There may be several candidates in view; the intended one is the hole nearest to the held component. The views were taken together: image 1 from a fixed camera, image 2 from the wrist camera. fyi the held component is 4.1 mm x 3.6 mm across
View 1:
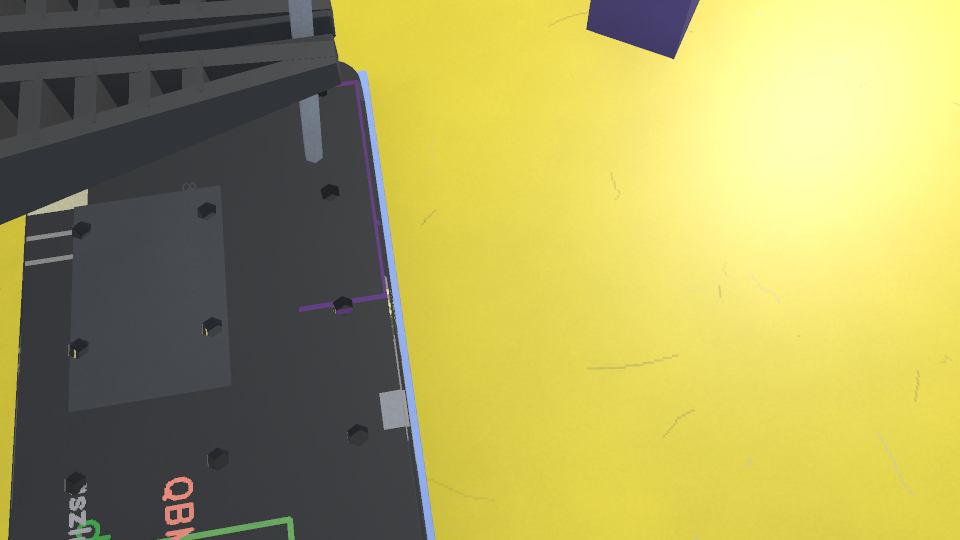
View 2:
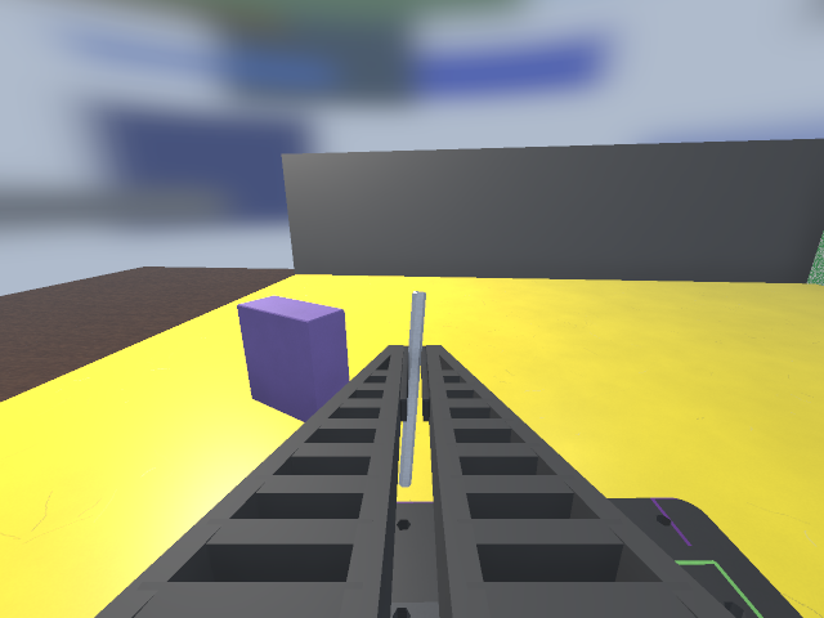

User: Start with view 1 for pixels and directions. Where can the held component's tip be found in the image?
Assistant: (313, 155)
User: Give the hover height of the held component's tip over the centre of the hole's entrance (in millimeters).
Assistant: 17.6 mm
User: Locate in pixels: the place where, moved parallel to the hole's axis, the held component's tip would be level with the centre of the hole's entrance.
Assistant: (326, 195)
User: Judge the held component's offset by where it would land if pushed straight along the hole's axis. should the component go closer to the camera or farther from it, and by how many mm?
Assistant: farther from the camera, 0.6 mm
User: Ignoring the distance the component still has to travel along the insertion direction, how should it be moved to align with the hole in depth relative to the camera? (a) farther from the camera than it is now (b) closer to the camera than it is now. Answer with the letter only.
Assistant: a
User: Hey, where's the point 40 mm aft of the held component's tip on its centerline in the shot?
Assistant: (303, 45)
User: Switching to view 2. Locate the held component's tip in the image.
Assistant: (404, 484)
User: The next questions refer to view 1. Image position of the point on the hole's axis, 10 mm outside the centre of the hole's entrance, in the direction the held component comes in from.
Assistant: (322, 170)
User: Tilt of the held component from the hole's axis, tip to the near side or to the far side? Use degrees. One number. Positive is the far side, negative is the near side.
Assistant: 6
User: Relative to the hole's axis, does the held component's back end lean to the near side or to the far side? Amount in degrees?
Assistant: near side, 6°
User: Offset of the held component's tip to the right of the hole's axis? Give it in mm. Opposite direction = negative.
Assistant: -0.9
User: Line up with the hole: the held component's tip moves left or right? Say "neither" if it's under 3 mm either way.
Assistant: neither
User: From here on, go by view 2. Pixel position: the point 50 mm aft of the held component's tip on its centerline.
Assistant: (416, 335)
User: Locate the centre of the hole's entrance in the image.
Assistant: (403, 524)
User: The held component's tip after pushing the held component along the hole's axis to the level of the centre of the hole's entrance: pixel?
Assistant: (405, 526)
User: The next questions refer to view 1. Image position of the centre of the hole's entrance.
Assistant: (329, 192)
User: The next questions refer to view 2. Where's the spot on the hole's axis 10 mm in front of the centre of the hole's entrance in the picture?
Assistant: (403, 501)
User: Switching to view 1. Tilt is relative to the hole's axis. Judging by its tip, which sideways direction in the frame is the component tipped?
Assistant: Left
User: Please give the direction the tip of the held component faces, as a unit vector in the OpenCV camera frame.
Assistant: [-0.13, 0.37, 0.92]
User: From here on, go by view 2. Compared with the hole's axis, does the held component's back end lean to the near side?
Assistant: no
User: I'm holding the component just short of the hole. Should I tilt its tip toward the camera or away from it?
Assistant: Away from the camera.
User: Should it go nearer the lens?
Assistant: No
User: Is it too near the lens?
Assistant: Yes
